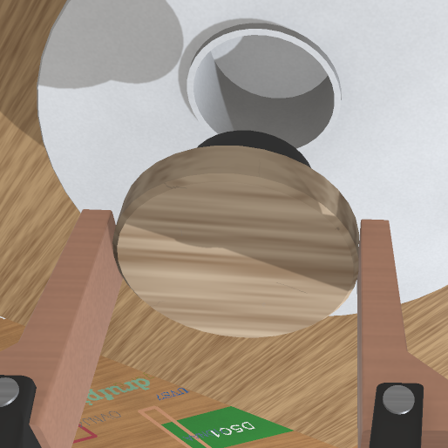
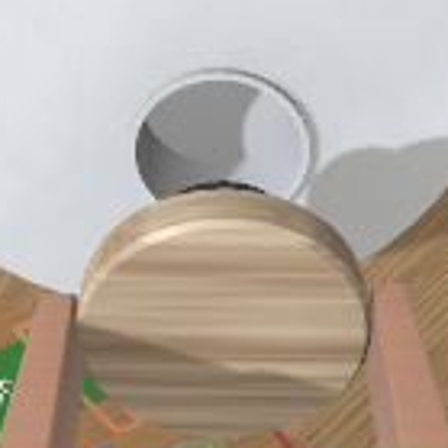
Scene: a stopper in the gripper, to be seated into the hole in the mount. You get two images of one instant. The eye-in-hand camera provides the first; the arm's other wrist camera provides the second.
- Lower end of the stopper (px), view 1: [251, 181]
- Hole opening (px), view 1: [264, 98]
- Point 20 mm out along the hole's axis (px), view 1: [256, 152]
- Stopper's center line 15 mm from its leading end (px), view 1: [243, 232]
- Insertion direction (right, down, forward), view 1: [-0.02, -0.74, 0.67]
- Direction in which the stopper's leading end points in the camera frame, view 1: [-0.02, -0.74, 0.67]
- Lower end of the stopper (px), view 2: [221, 245]
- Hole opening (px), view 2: [218, 154]
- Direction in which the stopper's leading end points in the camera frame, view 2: [0.04, -0.70, 0.71]
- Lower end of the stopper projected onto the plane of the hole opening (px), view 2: [219, 154]
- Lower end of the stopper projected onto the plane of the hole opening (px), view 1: [264, 97]
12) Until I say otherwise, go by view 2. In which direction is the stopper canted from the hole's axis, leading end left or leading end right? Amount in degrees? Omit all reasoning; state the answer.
0 degrees
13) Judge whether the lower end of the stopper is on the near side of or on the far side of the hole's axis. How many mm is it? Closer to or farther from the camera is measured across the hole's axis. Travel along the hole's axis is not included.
Far side, 0.1 mm
